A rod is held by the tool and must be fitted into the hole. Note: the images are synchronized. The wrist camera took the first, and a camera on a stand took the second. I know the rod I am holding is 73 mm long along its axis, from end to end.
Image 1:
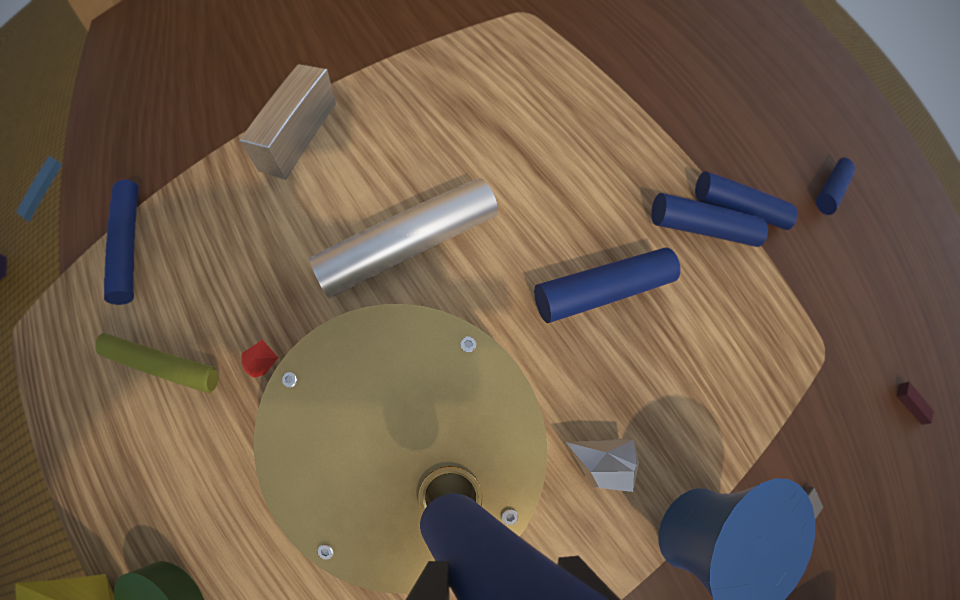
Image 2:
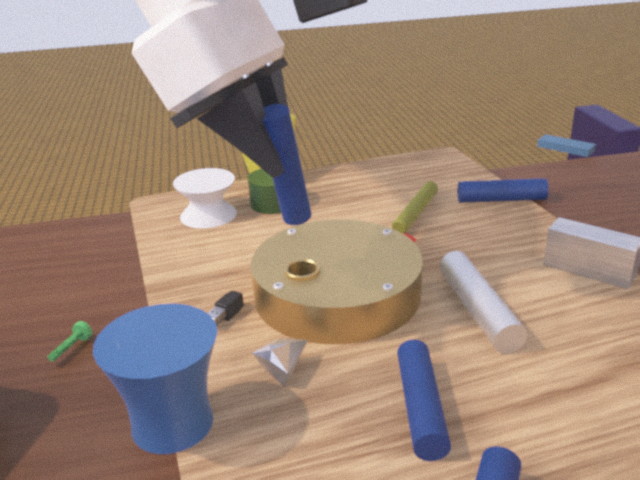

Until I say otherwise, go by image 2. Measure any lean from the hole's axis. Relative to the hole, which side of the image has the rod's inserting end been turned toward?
Right

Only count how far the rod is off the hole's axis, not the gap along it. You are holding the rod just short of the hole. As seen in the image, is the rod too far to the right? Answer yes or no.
No

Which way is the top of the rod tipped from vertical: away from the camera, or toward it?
toward

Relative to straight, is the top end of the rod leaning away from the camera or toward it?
It leans 10 degrees toward the camera.

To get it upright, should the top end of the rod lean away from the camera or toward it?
away

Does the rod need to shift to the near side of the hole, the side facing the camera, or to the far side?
near
